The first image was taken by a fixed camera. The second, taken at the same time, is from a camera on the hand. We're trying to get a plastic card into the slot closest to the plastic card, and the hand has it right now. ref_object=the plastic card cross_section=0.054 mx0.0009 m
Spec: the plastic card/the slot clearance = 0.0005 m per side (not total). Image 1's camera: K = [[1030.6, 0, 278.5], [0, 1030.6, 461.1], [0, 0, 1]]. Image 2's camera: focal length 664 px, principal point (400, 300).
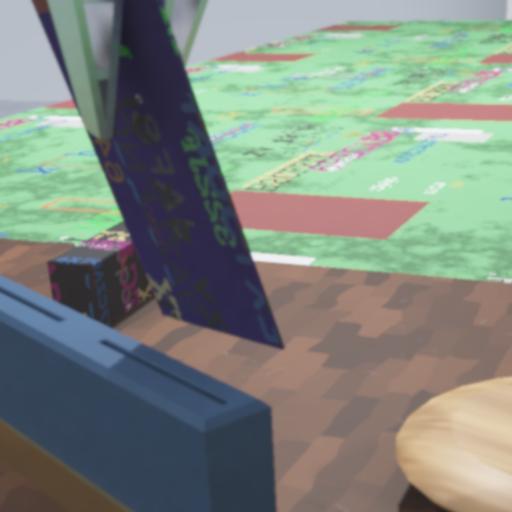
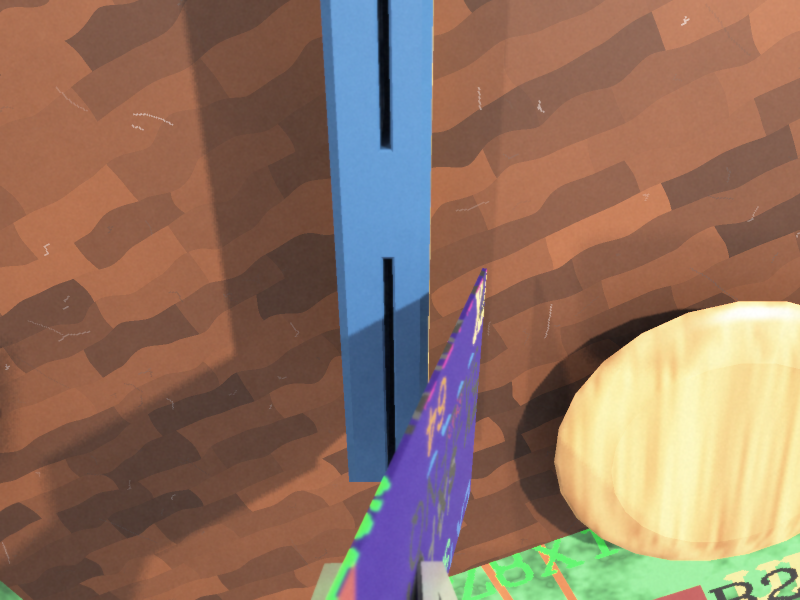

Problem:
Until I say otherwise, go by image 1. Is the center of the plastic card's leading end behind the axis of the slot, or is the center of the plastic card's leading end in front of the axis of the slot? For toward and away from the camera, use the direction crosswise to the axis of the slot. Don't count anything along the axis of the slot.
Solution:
Behind
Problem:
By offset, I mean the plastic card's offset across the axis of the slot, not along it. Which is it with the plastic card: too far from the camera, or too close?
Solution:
Too far from the camera, 10 mm.
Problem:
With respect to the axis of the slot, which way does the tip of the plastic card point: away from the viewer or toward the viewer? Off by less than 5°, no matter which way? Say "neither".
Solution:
neither
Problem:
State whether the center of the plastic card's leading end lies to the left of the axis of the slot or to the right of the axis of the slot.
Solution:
Right
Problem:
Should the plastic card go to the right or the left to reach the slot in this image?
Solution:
The left
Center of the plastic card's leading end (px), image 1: (219, 331)
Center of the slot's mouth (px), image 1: (159, 369)
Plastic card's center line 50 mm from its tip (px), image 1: (145, 140)
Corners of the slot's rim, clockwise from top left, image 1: (100, 341), (106, 339), (228, 400), (221, 403)
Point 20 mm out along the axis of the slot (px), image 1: (151, 290)
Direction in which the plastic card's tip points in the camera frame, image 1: [0.31, 0.80, 0.51]
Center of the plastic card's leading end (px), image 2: (476, 388)
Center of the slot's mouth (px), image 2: (389, 373)
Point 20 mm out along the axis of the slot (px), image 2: (387, 433)
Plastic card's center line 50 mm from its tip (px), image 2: (420, 554)
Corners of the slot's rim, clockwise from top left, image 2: (382, 261), (392, 261), (395, 468), (387, 468)
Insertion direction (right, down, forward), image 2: [0.01, -0.48, 0.88]
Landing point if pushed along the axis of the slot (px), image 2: (473, 374)
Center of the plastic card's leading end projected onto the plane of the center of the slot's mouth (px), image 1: (220, 349)
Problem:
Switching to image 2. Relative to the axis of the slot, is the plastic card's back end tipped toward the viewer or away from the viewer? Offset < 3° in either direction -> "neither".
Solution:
Toward
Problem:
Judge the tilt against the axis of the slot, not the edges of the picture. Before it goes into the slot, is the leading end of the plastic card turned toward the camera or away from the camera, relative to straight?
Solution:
away
